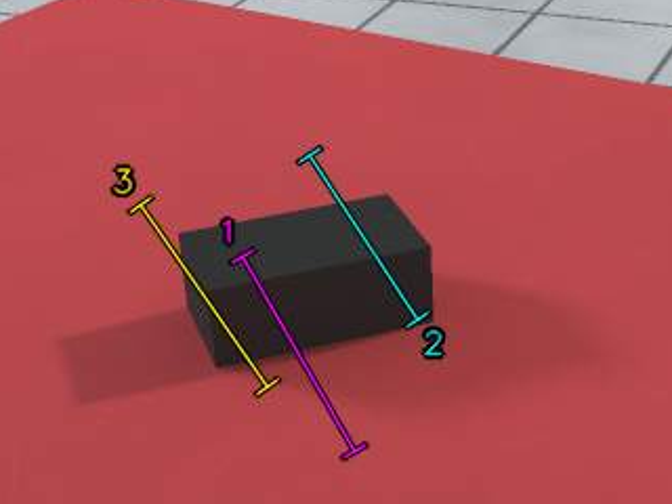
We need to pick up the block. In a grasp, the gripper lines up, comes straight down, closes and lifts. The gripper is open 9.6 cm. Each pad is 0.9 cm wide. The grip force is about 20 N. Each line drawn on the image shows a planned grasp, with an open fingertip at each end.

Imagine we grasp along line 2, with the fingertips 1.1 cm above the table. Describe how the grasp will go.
It's held firmly, and lifts cleanly.
